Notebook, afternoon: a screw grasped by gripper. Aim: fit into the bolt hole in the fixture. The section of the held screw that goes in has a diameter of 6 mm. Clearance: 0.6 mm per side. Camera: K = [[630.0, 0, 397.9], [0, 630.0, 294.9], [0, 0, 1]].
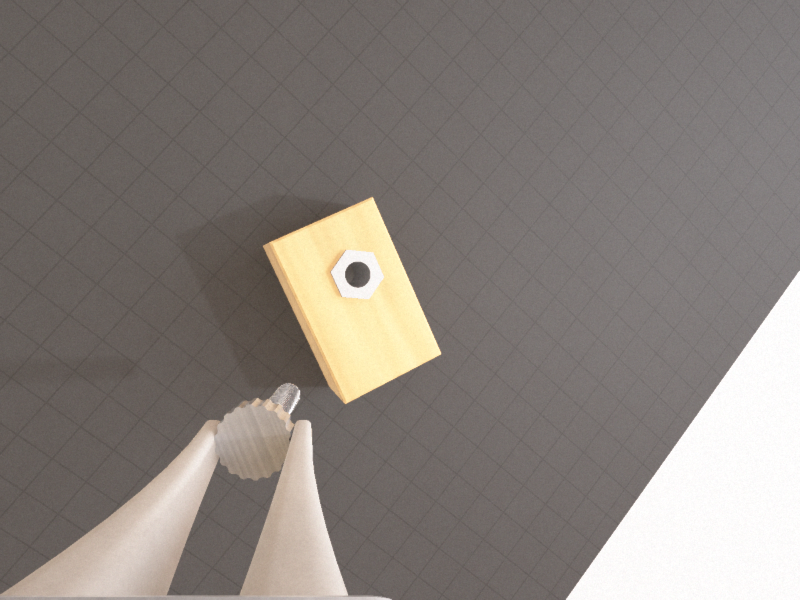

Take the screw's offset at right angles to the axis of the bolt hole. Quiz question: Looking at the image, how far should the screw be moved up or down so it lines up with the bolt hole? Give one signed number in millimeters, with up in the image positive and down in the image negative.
+29.2 mm
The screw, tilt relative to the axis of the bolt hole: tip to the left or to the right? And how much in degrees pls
right, 16°
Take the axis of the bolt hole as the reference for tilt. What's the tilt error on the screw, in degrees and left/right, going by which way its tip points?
16° right
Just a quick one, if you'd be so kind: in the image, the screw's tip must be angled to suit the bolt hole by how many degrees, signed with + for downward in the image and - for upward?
+2°
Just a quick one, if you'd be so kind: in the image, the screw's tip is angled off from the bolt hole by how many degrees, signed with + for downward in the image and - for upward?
-2°
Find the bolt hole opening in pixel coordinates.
(357, 274)
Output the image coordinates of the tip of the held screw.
(288, 394)
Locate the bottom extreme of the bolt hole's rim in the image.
(357, 287)
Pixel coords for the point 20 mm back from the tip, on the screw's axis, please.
(272, 416)
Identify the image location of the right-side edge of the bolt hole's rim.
(370, 274)
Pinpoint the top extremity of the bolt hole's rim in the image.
(357, 261)
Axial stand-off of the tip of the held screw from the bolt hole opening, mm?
Unclear when looking along the axis: roughly 5 to 23 mm. A side view would help.
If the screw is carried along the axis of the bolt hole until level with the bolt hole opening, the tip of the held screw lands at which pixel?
(283, 384)
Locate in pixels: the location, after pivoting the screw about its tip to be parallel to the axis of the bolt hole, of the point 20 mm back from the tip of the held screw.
(298, 412)
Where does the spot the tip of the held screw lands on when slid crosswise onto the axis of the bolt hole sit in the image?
(369, 275)
